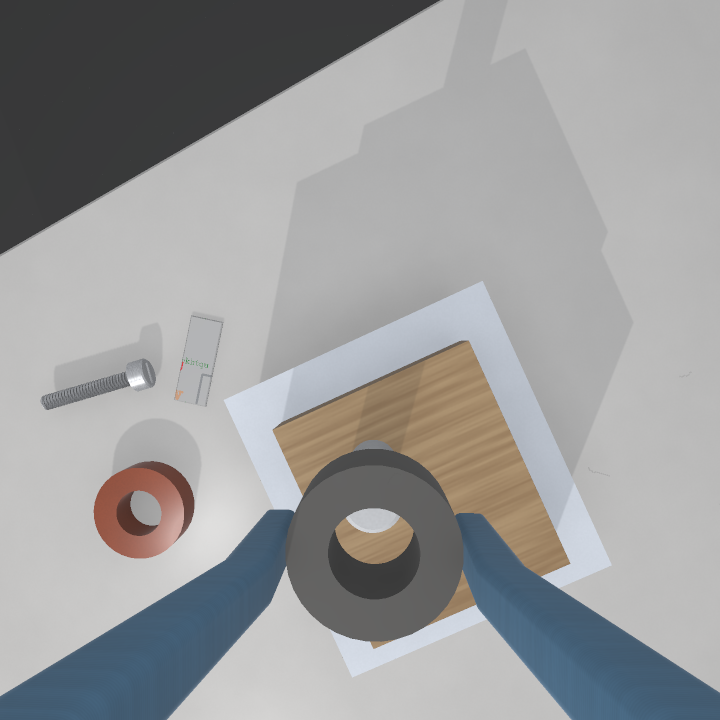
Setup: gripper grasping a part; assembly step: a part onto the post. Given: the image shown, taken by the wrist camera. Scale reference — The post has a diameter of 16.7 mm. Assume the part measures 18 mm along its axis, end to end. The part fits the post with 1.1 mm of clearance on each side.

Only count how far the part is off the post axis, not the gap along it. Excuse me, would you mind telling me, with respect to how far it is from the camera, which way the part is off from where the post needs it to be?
Too far from the camera
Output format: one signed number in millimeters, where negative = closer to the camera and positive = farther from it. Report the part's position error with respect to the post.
1
